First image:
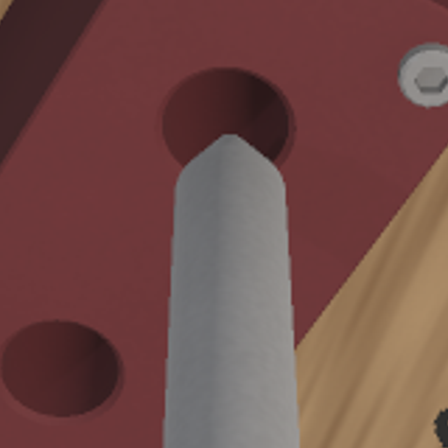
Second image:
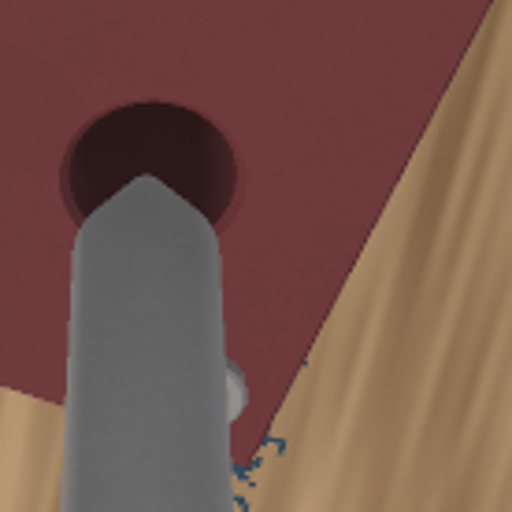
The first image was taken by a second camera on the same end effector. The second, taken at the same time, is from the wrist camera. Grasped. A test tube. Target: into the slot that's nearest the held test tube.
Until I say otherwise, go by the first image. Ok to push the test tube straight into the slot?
Yes. It's lined up and straight, so push it straight in.
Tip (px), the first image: (229, 145)
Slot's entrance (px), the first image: (225, 129)
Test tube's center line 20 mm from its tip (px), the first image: (230, 277)
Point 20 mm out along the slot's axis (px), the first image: (225, 258)
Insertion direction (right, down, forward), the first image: [0.00, -0.46, 0.89]
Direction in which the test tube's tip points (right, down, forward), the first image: [0.00, -0.46, 0.89]
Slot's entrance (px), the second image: (152, 180)
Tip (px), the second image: (146, 190)
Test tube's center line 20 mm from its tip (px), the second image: (146, 364)
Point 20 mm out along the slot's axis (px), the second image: (154, 350)
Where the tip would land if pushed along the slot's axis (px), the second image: (146, 175)
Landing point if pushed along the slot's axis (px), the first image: (229, 133)
